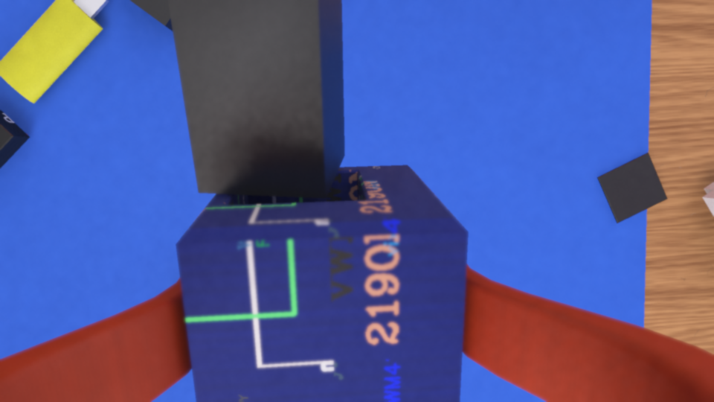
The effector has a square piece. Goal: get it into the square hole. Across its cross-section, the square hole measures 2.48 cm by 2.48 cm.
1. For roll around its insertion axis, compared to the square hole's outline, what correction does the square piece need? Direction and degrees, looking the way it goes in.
Counterclockwise 11.4°
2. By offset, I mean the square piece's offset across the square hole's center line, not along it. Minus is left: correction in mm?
4 mm
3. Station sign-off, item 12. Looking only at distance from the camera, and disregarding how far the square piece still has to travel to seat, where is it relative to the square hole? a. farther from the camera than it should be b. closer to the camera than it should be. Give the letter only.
a
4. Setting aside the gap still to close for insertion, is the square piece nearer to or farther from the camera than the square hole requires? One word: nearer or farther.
farther
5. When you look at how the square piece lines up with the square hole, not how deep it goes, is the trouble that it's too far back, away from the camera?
Yes
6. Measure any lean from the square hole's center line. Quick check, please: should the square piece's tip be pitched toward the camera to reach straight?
Yes
